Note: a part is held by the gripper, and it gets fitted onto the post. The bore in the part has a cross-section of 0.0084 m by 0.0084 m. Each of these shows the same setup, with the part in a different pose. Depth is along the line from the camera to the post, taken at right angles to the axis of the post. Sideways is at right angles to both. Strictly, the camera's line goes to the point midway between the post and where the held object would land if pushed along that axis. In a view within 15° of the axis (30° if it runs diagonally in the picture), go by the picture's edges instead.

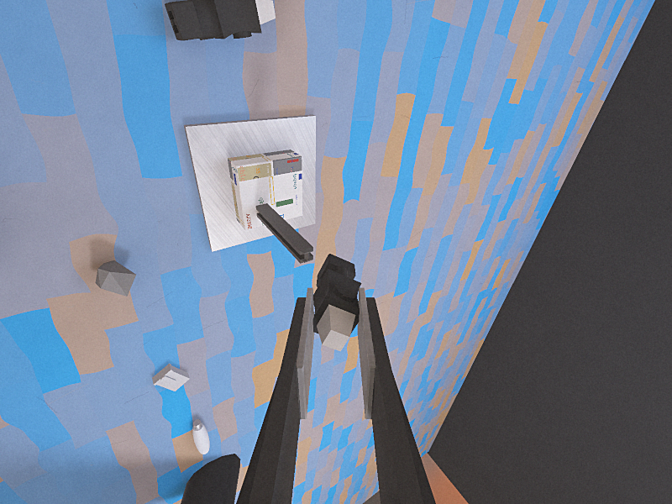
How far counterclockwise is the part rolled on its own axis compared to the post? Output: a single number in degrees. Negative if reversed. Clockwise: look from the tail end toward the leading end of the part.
-26
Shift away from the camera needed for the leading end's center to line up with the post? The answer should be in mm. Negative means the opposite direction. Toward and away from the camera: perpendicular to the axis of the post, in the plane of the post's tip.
-4.4
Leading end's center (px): (335, 270)
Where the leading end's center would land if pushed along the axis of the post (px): (319, 254)

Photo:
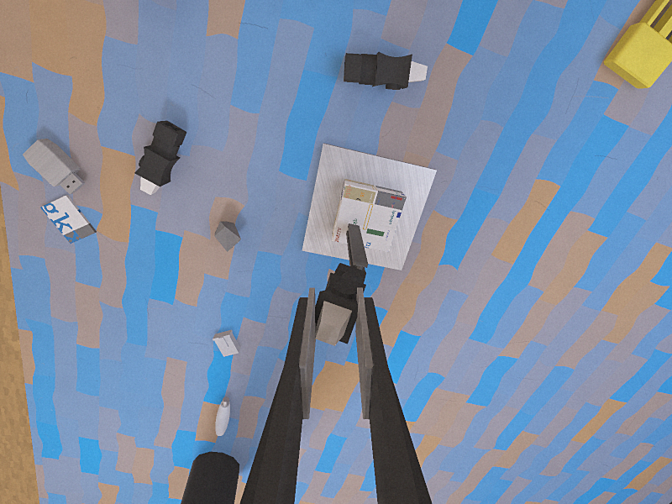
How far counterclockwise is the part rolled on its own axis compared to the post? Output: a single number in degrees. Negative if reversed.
-3
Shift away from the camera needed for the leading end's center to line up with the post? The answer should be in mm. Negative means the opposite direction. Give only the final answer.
2.1
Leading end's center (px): (348, 279)
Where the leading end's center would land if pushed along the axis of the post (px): (347, 268)

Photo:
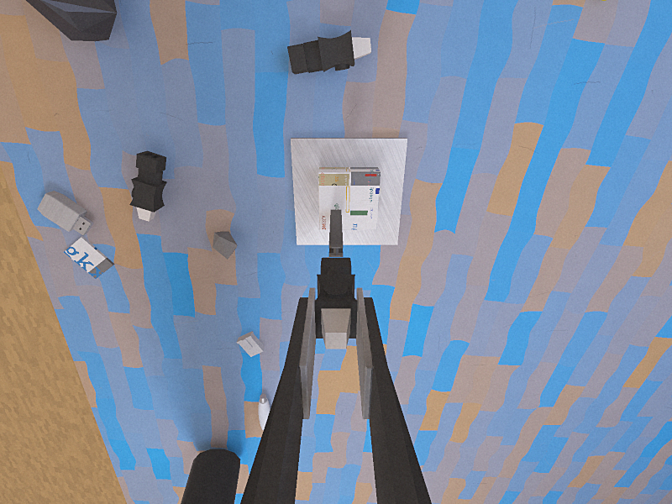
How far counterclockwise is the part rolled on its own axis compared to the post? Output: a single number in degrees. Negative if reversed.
0
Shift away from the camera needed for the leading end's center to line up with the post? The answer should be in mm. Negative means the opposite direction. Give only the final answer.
0.0
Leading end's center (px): (336, 270)
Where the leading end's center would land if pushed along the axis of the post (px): (336, 251)

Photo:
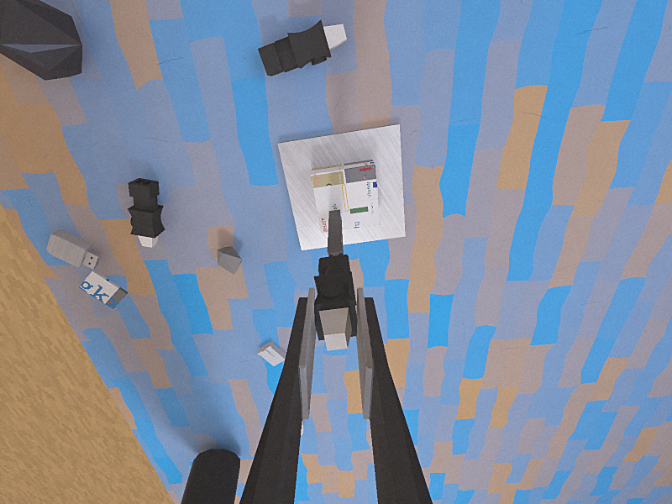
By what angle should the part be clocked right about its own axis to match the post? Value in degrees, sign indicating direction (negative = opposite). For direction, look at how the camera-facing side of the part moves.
0
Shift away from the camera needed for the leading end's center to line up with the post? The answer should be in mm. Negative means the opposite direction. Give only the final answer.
0.2
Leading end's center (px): (335, 268)
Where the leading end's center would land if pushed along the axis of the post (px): (335, 257)

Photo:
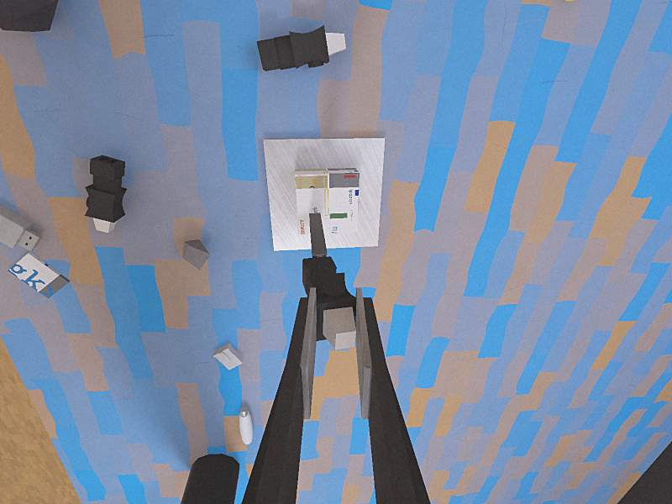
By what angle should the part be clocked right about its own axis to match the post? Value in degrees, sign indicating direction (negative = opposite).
-3
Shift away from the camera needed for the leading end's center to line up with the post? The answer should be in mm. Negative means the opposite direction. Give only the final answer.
0.7
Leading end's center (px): (316, 270)
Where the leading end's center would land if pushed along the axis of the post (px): (315, 258)

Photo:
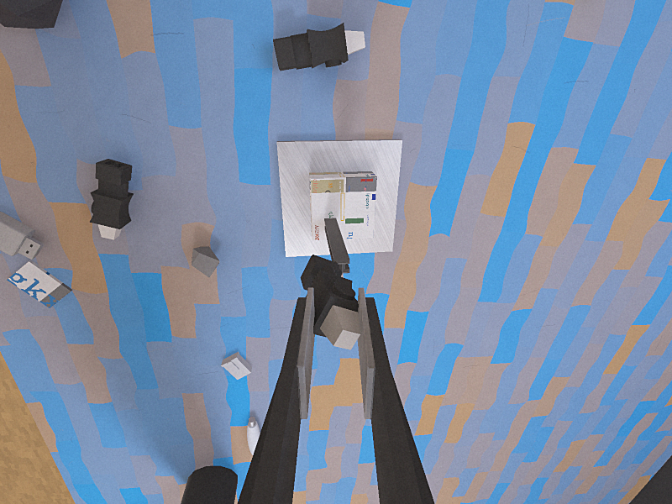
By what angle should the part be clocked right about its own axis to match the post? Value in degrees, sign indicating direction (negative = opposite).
-28
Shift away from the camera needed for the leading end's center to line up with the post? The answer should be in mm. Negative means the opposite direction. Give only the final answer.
2.2
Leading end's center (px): (318, 270)
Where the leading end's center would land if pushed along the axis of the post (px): (318, 269)

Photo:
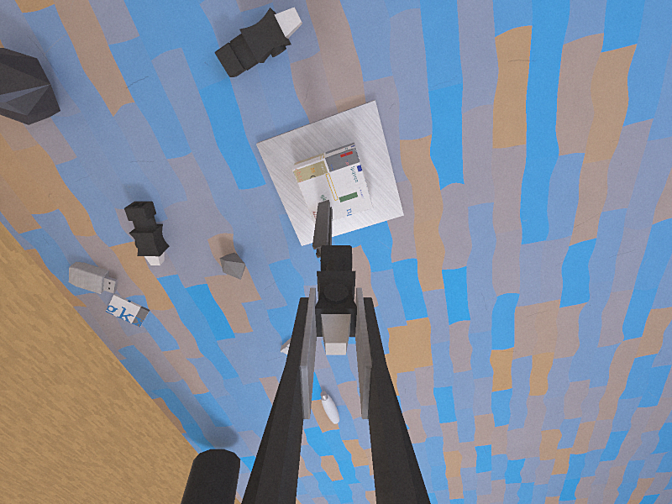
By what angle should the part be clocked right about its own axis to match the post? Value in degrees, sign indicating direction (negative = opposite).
-19
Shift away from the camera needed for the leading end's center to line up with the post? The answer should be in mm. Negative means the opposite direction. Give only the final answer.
3.8
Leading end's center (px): (336, 256)
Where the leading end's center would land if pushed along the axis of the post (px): (336, 245)
